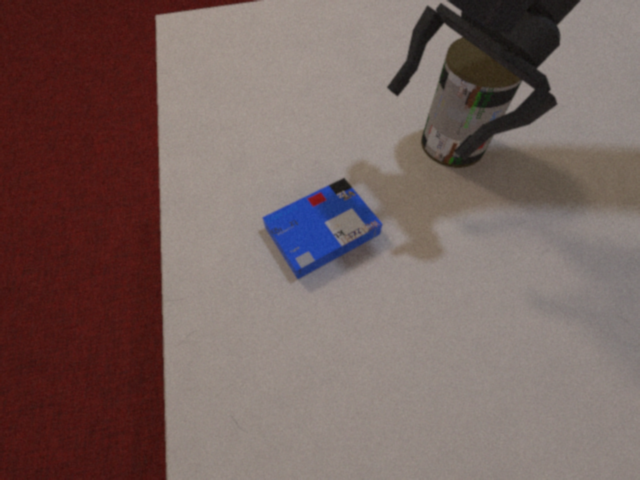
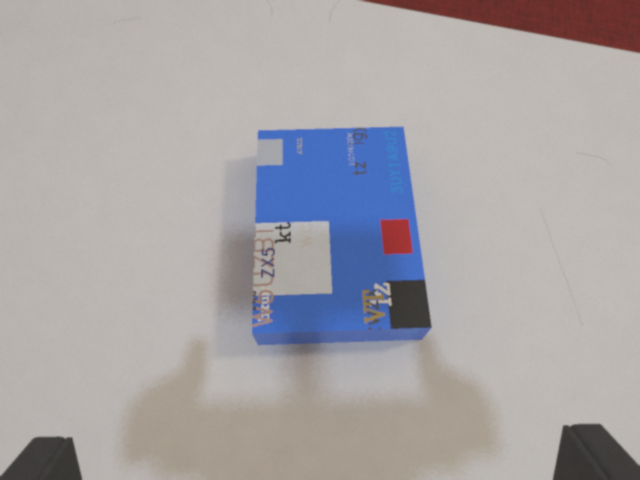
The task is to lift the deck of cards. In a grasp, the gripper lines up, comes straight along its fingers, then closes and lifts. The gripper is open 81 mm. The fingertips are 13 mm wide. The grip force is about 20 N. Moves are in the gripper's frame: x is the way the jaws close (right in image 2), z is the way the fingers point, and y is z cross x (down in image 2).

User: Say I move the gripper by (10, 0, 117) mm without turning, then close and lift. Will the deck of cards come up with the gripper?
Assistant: No.

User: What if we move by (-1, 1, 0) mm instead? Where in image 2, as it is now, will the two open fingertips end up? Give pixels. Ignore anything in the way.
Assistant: (77, 470) and (552, 458)

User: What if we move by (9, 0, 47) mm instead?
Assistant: (198, 324) and (503, 318)

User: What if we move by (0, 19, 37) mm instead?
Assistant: (161, 410) and (474, 403)

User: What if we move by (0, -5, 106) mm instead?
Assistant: (208, 235) and (421, 231)
